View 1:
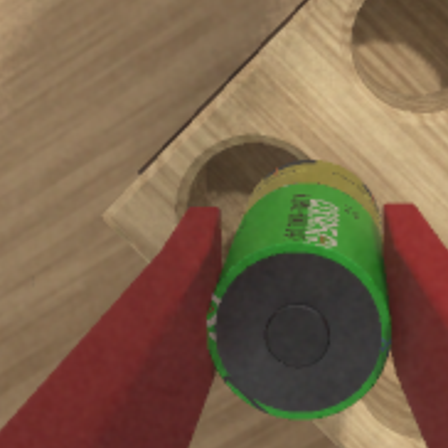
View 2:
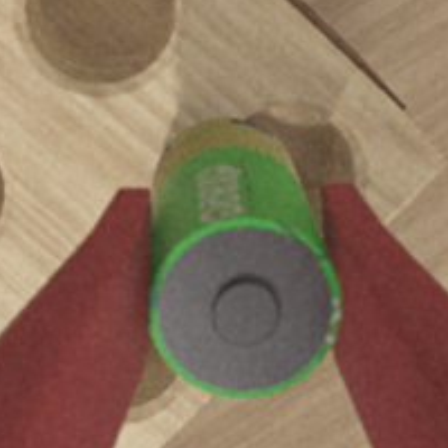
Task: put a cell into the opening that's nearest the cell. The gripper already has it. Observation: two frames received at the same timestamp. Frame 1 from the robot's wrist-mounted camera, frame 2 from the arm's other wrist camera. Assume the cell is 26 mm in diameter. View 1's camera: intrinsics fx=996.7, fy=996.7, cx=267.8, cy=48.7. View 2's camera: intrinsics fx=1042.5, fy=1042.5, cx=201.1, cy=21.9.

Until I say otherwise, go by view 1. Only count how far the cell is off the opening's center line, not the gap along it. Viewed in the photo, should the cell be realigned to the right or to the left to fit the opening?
Left
